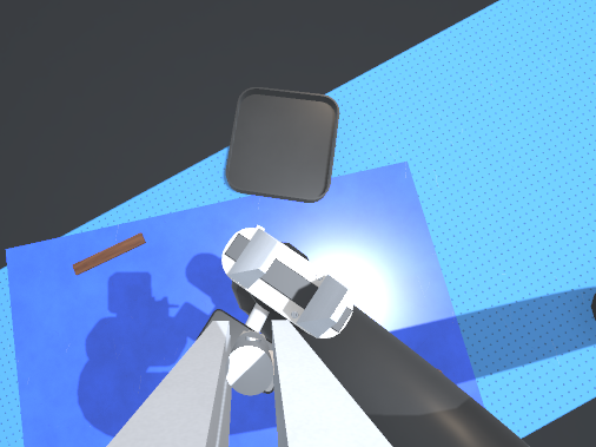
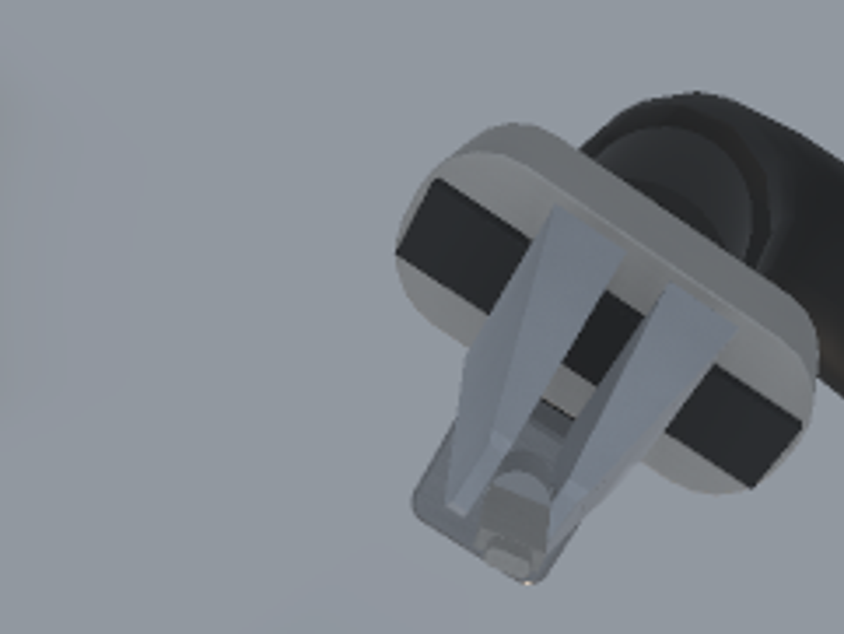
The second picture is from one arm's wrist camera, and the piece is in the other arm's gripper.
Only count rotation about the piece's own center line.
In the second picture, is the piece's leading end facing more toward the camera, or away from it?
Toward
